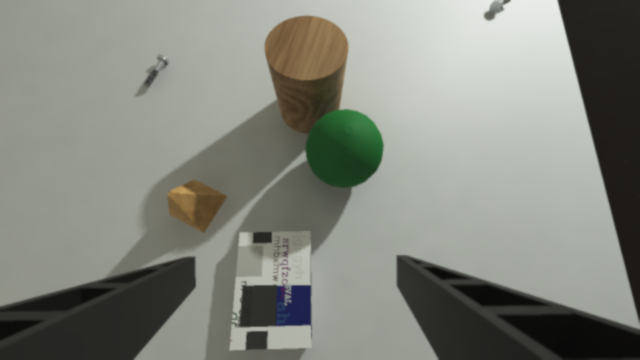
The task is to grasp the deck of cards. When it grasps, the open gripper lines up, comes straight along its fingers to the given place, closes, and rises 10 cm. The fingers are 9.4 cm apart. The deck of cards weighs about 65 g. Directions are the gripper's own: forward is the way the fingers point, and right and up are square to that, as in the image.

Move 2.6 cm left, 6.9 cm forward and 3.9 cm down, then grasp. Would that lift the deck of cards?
Yes
